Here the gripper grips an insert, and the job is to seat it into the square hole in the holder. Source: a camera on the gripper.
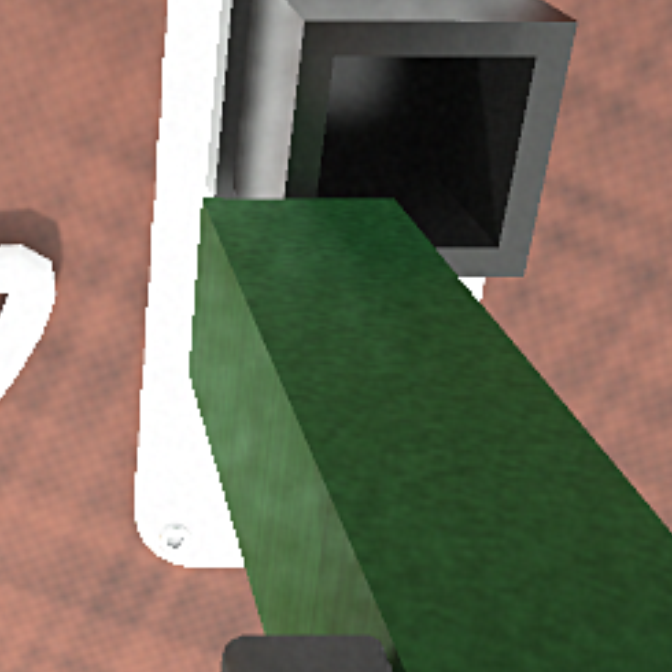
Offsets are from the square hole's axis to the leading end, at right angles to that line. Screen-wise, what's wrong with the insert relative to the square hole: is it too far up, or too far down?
It's too far down on the screen.

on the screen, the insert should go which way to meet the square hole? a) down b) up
b

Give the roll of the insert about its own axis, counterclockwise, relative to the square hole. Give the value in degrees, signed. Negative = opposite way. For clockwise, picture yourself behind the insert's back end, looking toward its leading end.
0.0

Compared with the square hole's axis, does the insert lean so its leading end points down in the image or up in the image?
Down

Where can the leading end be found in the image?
[287, 289]

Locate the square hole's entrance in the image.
[419, 155]

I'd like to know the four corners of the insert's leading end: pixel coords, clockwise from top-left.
[201, 198], [394, 198], [368, 374], [188, 373]

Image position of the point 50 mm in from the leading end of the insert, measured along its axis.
[428, 564]

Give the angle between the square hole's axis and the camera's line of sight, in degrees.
23.9°

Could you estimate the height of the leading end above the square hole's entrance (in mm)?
2.9 mm

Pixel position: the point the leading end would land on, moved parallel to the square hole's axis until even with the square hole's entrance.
[282, 277]

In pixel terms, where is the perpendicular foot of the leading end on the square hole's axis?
[427, 165]

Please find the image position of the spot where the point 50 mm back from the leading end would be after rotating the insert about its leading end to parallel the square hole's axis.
[430, 586]

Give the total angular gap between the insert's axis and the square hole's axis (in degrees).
2.0°
